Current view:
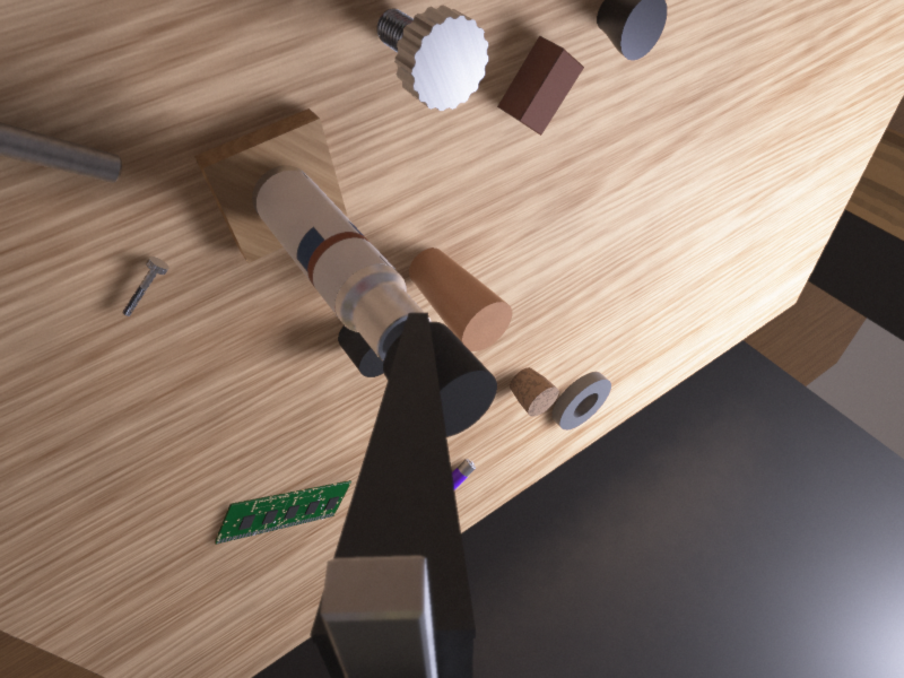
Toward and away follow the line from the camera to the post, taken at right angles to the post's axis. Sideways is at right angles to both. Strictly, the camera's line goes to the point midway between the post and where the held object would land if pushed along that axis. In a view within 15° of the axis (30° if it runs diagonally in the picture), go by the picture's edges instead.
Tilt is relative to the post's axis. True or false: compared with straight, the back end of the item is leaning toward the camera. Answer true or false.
true
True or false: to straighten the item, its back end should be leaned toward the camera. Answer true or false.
false
